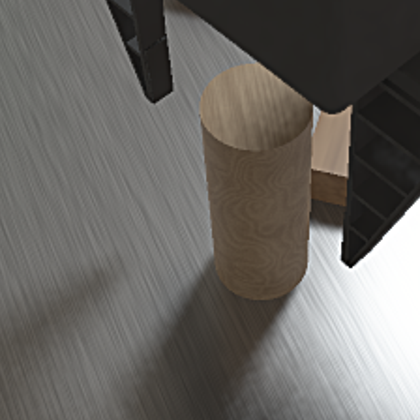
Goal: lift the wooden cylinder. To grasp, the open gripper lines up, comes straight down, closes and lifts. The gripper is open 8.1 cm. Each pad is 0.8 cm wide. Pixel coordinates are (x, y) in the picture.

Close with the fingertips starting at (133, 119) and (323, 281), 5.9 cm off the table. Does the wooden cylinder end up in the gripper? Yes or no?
No
